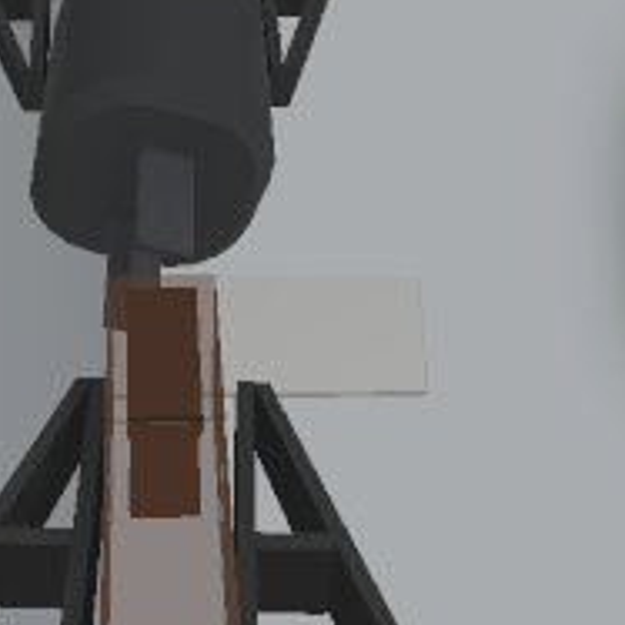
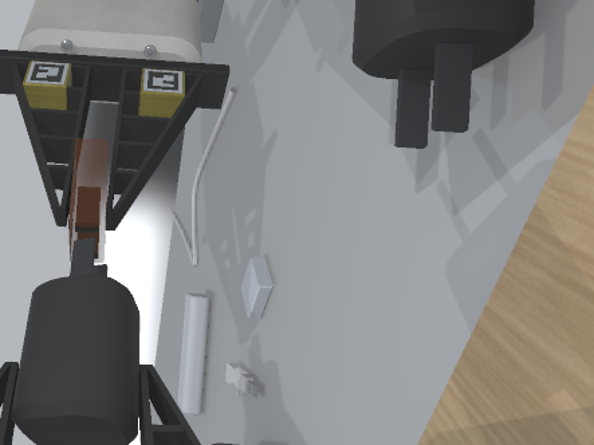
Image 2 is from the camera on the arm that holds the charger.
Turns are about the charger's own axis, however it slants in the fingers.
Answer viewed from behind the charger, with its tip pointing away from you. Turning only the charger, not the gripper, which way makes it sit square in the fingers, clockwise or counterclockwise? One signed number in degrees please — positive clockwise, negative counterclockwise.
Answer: 18

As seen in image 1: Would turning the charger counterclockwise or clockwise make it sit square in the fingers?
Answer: Counterclockwise

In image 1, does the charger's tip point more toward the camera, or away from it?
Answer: Toward
